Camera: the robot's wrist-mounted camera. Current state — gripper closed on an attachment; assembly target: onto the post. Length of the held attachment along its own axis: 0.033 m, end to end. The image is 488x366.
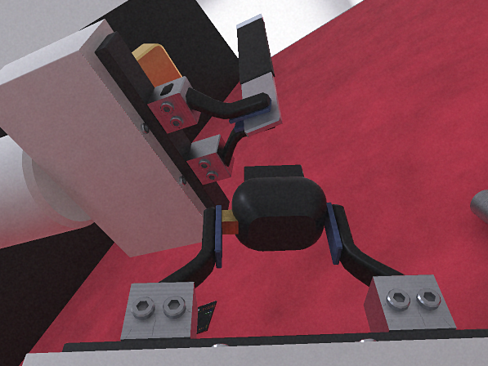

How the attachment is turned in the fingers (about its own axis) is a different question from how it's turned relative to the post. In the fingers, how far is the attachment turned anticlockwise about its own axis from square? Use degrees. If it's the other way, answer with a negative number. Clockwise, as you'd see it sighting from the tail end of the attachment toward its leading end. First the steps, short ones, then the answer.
Across its leading end, its midline runs from (243, 175) to (300, 173)
Square in the fingers, that would run from (243, 175) to (300, 173)
So it's rolled about 0°
=> 0
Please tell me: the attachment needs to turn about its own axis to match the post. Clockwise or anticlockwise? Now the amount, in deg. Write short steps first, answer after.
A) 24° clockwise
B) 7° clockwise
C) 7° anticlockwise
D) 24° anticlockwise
Across its leading end, its midline runs from (243, 175) to (300, 173)
Matched to the post, that would run from (246, 184) to (298, 164)
So it's rolled about 24° clockwise
=> D
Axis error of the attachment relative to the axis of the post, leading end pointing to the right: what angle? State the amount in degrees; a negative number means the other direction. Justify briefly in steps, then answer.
Leading end at (272, 174)
30 mm back along its center line: (280, 228)
If it were straight, that would be at (280, 231)
The difference has a component of 1.4 px to the right
At about 3.05 px/mm, that's 1.4 / 3.05 = 0.5 mm
Its tail end leans asin(0.5 / 30) = 1° that way, so its leading end points to the left
=> -1
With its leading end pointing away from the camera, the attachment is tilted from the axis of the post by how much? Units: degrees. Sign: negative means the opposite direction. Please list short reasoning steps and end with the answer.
If it were straight, the attachment would be seen about 39° from end-on
It's seen about 36° from end-on
Its tail end leans 39 - 36 = 3° nearer to the camera, so its leading end points further from the camera
=> 3
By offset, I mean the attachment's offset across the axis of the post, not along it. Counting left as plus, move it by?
1.1 mm
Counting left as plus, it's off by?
-1.1 mm
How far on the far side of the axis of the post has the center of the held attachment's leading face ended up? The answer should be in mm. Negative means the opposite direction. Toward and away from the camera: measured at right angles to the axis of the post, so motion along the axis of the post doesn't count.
3.7
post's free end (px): (263, 128)
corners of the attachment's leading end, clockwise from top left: (243, 165), (301, 164), (299, 182), (243, 184)
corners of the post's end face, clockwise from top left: (247, 133), (278, 120), (280, 123), (248, 136)
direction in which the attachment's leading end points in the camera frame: [-0.05, -0.60, 0.80]
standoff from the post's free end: 26.9 mm
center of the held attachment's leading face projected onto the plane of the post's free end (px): (267, 135)
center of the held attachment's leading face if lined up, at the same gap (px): (268, 167)
